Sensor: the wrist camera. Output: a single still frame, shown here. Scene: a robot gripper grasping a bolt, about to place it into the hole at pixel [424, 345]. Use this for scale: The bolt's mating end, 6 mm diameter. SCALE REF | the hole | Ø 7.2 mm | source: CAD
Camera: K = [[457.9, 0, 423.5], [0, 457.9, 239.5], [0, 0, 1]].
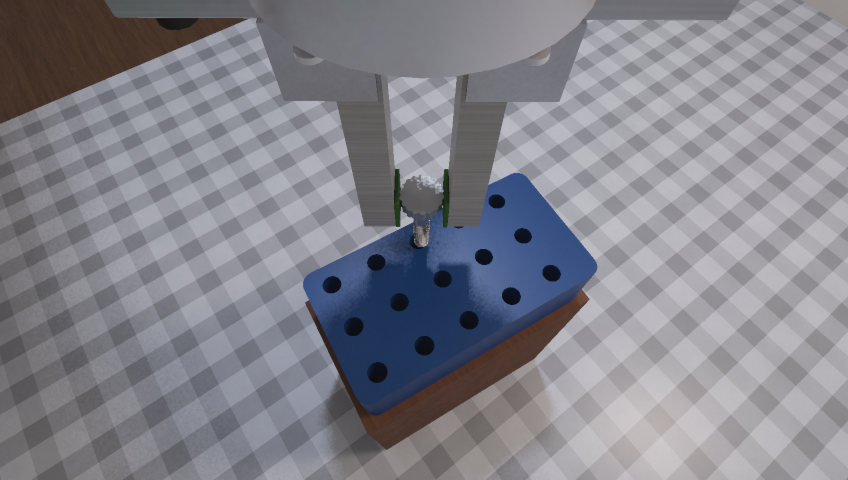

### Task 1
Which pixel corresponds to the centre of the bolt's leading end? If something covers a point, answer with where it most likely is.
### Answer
[421, 240]
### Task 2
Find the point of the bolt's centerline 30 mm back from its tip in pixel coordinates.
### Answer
[421, 206]
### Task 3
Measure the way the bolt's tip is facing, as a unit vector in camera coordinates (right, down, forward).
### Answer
[-0.01, 0.38, 0.92]
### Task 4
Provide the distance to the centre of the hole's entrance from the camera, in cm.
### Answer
17.0 cm
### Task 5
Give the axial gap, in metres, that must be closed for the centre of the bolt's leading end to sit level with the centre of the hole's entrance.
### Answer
Unclear when looking along the axis: roughly 0.0000 to 0.0070 m. A look from the side would help.
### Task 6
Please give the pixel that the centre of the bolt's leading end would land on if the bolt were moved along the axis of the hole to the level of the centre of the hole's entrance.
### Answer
[421, 245]
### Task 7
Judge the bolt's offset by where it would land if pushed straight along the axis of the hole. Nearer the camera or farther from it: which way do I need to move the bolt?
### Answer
Nearer the camera.
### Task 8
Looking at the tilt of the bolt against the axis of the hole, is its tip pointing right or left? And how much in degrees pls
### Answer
0°
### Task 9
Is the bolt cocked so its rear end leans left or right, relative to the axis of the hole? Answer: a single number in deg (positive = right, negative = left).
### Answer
0
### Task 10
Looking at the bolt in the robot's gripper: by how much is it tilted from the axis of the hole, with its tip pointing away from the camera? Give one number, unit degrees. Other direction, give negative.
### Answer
+5
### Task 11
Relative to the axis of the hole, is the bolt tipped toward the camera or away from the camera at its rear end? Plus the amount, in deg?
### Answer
toward, 5°
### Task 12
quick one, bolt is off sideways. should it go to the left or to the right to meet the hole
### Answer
to the right
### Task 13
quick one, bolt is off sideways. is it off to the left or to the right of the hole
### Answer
to the left
